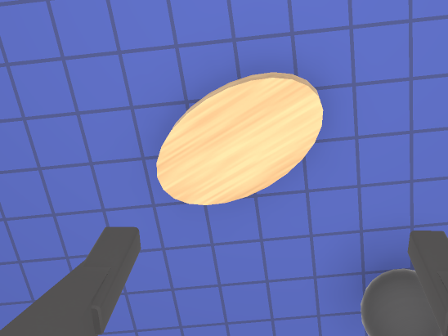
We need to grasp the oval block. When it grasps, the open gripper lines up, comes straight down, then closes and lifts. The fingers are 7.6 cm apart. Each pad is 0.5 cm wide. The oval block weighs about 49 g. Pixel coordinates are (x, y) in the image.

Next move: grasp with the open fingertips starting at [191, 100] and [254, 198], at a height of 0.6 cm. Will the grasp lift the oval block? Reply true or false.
true
